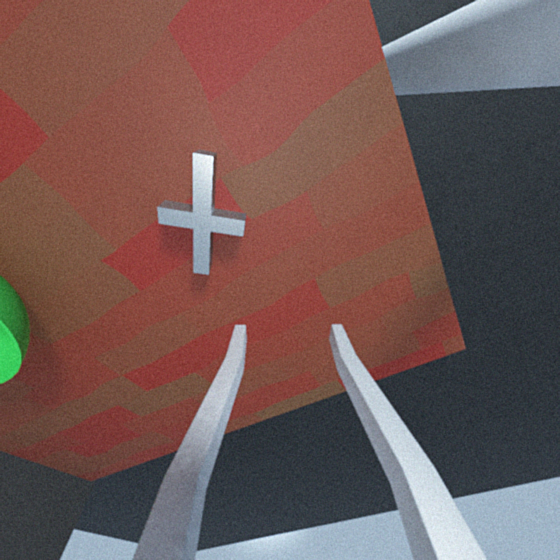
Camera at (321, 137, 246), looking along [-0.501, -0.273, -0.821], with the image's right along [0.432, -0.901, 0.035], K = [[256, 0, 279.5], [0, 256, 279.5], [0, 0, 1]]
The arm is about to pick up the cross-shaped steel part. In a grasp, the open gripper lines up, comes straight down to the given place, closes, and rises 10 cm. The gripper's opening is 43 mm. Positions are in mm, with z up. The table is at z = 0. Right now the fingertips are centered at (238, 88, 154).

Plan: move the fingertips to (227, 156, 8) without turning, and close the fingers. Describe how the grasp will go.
A finger hits the cross-shaped steel part on the way in.
